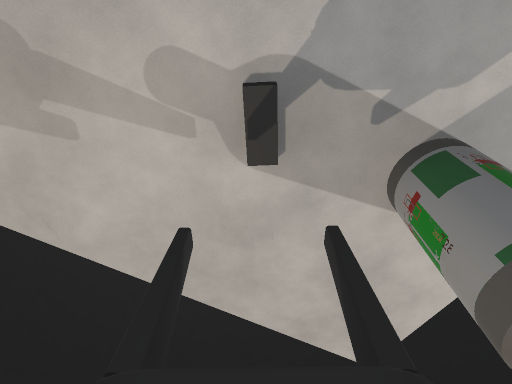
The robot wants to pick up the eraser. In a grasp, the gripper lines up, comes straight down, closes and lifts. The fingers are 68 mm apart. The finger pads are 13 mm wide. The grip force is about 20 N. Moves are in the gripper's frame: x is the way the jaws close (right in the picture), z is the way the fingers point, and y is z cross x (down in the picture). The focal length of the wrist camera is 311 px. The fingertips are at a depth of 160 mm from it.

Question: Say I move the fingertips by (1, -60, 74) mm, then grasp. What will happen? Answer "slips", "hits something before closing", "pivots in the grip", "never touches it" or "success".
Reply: success

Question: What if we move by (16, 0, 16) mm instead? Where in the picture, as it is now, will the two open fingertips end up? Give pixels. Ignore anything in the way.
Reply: (225, 219) and (347, 217)

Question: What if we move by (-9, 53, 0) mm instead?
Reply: (187, 307) and (301, 306)

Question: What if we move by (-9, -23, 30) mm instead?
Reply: (180, 172) and (301, 170)

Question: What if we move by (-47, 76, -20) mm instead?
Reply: (120, 363) and (237, 362)

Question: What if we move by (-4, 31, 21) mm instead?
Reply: (197, 256) and (306, 254)

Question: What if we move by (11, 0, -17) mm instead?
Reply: (208, 259) and (355, 257)

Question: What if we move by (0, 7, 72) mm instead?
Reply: (210, 183) and (304, 182)

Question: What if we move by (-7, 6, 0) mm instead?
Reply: (179, 245) and (309, 244)
